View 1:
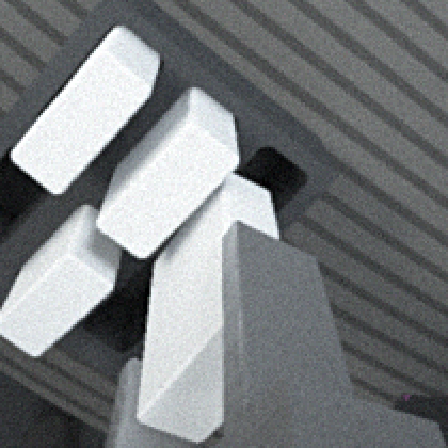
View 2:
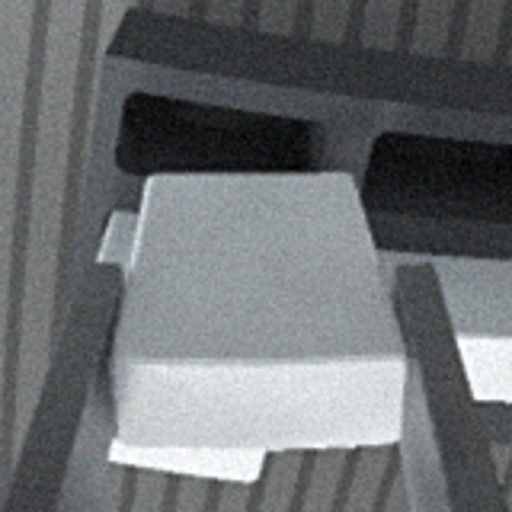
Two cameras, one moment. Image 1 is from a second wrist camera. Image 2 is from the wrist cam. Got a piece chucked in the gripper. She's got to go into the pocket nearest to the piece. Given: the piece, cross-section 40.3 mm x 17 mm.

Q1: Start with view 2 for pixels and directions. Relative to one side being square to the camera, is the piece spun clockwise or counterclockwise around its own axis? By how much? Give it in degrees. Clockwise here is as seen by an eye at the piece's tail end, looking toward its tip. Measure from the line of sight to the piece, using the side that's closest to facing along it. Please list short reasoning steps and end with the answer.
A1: Across its tip, its midline runs from (151, 210) to (348, 208)
Square to the camera, that would run from (151, 214) to (348, 204)
So it's rolled about 3° clockwise
Answer: Clockwise, 3 degrees
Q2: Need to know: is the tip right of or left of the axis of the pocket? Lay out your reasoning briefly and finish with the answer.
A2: Tip at (250, 211), pocket at (219, 148)
Gap along the axis ≈ 12.9 mm
Pushed straight in, it lands at (250, 183)
Its miss has a component of 32.6 px right
Scale that way ≈ 4.81 px/mm
Offset = 32.6 / 4.81 = 6.8 mm
Answer: Right
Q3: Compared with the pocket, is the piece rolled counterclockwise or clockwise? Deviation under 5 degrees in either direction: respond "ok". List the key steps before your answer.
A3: Across its tip, its midline runs from (151, 210) to (348, 208)
Matched to the pocket, that would run from (152, 195) to (346, 223)
So it's rolled about 10° counterclockwise
Answer: Counterclockwise
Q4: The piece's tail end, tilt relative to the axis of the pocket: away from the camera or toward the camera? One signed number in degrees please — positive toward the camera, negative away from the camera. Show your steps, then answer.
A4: If it were straight, the piece would be seen about 28° from end-on
It's seen about 26° from end-on
Its tail end leans 28 - 26 = 2° toward the camera, so its tip points away from the camera
Answer: 2
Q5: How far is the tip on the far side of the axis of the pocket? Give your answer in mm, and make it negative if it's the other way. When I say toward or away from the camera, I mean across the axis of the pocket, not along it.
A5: 7.8
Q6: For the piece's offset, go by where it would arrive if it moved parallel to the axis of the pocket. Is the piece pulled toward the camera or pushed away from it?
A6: pushed
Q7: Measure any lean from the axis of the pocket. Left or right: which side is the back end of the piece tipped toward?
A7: Right
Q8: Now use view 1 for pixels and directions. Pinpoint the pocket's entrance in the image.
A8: (243, 207)
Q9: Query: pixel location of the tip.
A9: (210, 231)
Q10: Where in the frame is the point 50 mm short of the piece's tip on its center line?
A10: (214, 340)
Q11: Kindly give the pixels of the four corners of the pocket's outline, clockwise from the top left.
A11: (266, 141), (312, 177), (221, 267), (175, 235)
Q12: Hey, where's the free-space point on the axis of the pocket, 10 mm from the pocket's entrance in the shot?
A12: (245, 222)
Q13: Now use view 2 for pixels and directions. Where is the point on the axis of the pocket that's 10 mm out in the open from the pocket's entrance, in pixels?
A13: (217, 169)
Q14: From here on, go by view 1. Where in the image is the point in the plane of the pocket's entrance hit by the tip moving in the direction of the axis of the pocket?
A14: (210, 212)
